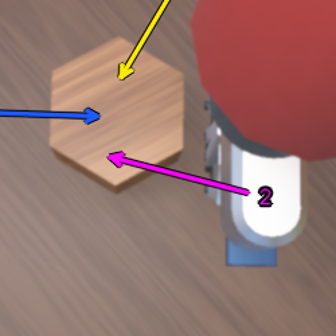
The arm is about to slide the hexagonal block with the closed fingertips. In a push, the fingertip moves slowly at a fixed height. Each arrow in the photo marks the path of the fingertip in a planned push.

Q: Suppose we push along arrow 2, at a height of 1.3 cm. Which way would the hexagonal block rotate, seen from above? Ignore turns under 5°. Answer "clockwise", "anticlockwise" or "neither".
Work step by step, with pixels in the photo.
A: The push goes from (247, 192) to (110, 156).
In the photo, it goes mostly left.
The center of mass is at (117, 118).
The push's line passes below the center of mass.
Pushing left, below the center of mass, turns it clockwise.
Answer: clockwise
